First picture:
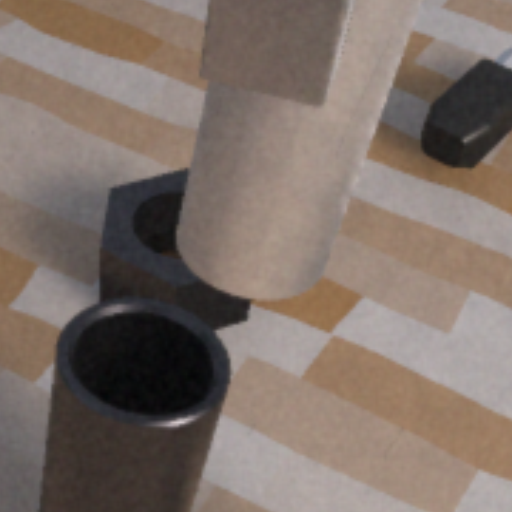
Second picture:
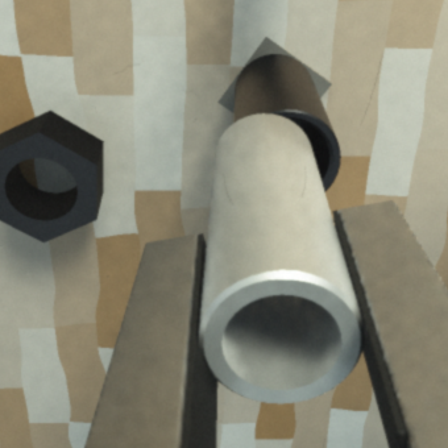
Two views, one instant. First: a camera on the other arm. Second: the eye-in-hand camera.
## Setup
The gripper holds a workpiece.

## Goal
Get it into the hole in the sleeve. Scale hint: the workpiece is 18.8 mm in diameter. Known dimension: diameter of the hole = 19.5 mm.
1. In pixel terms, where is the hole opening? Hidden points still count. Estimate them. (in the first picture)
(144, 357)

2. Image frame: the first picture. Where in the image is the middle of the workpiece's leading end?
(251, 247)

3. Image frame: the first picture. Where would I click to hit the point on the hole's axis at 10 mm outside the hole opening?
(155, 303)

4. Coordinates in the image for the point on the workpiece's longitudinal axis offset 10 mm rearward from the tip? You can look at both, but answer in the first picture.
(270, 180)

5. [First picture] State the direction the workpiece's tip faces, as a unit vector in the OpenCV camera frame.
[-0.14, 0.62, 0.77]

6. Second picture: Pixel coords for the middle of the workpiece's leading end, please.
(263, 160)

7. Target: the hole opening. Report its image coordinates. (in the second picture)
(287, 161)

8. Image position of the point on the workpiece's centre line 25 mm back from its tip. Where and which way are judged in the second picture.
(269, 223)

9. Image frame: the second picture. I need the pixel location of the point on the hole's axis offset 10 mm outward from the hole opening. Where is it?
(290, 180)

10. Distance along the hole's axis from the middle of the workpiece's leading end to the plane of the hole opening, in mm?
20 mm

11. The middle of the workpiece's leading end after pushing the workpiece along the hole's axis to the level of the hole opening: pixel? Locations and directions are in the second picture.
(260, 125)

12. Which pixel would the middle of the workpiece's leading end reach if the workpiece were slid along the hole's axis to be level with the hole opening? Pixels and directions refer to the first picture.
(220, 357)

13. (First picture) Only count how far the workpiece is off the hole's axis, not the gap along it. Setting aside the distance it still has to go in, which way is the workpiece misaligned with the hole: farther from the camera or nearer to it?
Farther

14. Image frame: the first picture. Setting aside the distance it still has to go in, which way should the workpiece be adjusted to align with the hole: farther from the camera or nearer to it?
Nearer
